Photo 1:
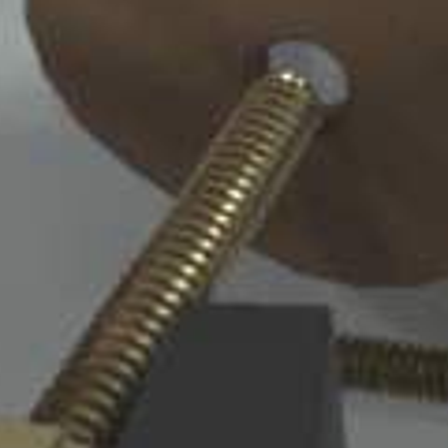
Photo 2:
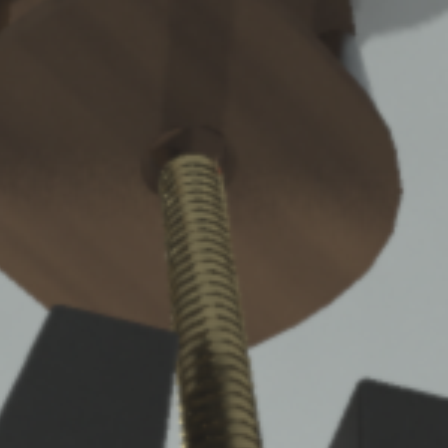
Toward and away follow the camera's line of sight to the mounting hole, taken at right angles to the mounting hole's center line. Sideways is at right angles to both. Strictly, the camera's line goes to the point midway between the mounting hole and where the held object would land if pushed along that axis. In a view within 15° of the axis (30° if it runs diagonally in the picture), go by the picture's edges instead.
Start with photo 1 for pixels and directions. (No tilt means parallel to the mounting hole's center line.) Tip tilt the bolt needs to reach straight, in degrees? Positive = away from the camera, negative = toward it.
+2°
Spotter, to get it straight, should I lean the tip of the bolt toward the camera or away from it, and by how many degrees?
Away from the camera, 2°
